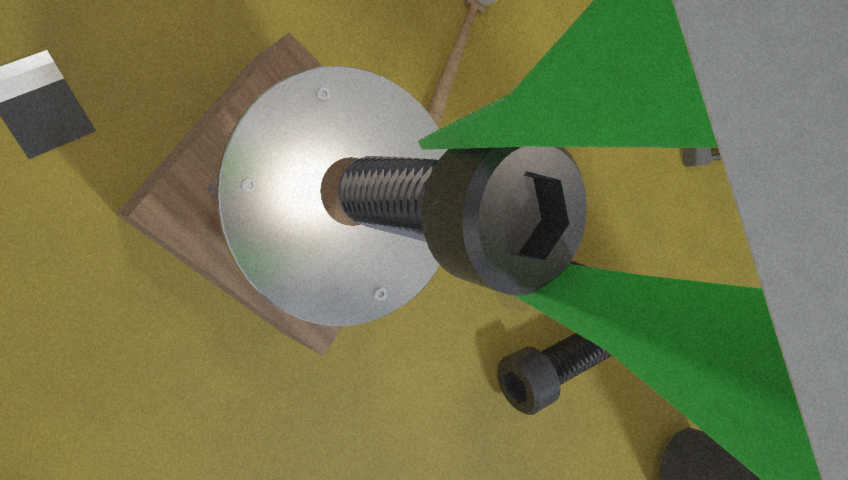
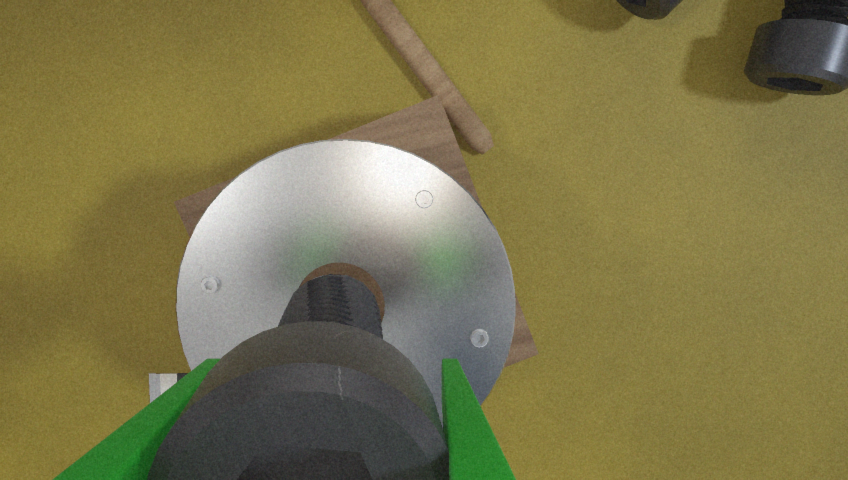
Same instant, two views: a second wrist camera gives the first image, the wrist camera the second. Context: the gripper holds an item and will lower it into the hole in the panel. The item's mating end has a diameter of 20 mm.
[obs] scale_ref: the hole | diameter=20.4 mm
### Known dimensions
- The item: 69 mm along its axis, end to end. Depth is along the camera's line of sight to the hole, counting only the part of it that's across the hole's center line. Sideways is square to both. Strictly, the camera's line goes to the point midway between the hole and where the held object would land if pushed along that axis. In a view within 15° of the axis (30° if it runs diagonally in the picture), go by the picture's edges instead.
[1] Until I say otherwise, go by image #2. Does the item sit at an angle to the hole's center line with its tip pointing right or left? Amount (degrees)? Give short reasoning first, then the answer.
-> Tip at [333, 318]
50 mm back along its center line: [316, 431]
If it were straight, that would be at [282, 419]
The difference has a component of 35.7 px right
At about 7.91 px/mm, that's 35.7 / 7.91 = 4.5 mm
Its tail end leans asin(4.5 / 50) = 5° that way, so its tip points left
Answer: left, 5 degrees
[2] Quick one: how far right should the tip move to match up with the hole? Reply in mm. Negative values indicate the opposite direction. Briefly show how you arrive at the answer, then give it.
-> Tip at [333, 318], hole at [339, 306]
Gap along the axis ≈ 10.6 mm
Pushed straight in, it lands at [339, 306]
Its miss has a component of 0.1 px left
Scale that way ≈ 4.44 px/mm
Offset = 0.1 / 4.44 = 0.0 mm
Answer: 0.0
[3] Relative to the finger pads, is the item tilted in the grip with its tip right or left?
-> left
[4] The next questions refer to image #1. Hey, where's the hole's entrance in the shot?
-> [352, 191]
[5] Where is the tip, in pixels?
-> [368, 190]
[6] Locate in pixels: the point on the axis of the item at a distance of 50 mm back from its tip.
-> [475, 207]
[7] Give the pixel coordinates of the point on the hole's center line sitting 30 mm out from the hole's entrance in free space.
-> [402, 189]
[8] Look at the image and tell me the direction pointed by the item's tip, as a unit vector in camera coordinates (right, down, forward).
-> [-0.53, -0.14, 0.83]
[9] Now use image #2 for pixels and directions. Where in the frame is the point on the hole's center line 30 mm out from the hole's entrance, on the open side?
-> [319, 347]
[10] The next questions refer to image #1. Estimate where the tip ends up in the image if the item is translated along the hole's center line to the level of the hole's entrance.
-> [352, 191]
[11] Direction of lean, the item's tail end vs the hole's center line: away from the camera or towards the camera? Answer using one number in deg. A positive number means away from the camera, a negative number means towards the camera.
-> 0
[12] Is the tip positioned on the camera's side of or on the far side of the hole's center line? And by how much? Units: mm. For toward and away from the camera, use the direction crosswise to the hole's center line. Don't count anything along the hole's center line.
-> 0.0 mm
